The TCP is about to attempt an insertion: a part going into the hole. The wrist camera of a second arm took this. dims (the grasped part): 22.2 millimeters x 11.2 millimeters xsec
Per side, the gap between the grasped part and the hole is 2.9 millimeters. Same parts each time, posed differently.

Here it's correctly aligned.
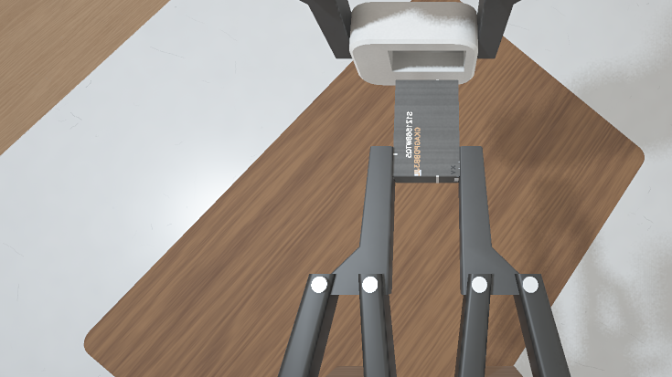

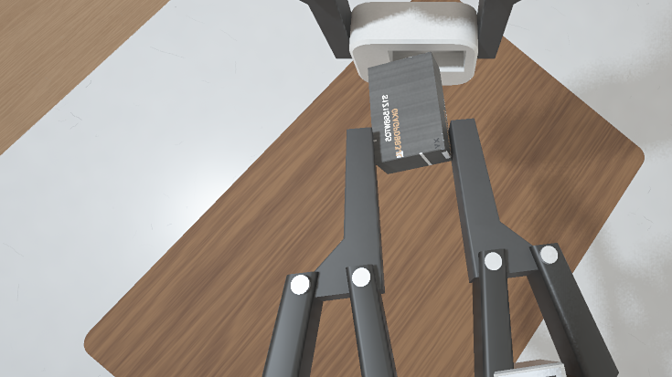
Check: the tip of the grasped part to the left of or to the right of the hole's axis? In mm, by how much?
Left, 8 mm
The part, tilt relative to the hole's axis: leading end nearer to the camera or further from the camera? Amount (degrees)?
Further, 8°
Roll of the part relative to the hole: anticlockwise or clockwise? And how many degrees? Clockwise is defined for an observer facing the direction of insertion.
Anticlockwise, 14°

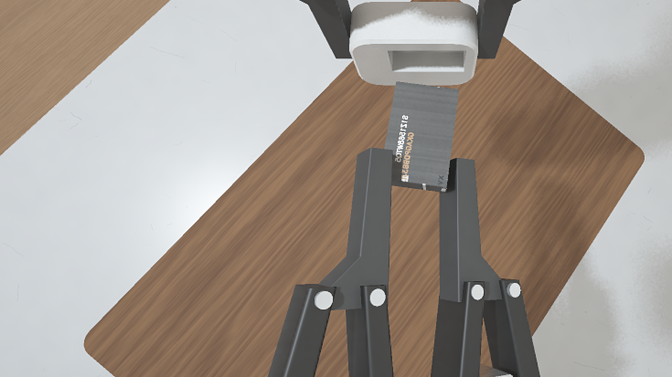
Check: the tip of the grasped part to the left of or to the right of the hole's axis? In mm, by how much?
0 mm
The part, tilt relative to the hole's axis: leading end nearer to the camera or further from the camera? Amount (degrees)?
Nearer, 1°
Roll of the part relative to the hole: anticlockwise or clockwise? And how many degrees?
0°

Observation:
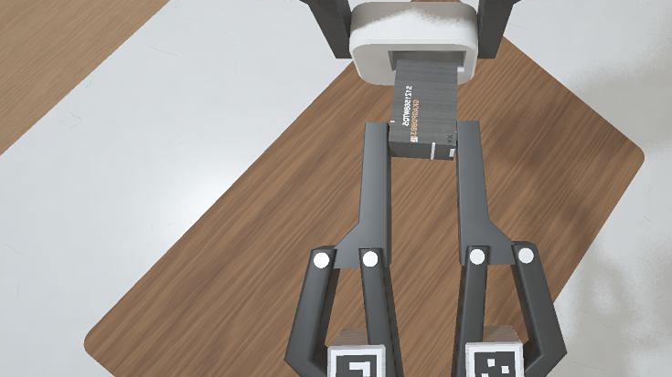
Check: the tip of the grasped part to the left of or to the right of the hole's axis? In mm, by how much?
0 mm
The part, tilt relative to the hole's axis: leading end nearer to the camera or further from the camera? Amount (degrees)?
Further, 13°
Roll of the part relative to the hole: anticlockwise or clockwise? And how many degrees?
Clockwise, 3°
